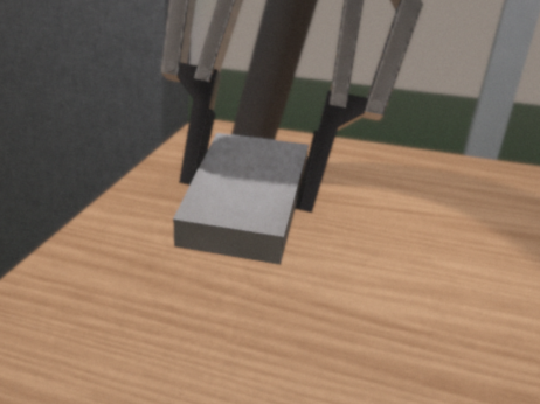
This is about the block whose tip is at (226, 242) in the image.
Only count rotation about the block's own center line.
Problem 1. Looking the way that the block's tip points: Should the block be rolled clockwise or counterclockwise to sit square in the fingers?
counterclockwise
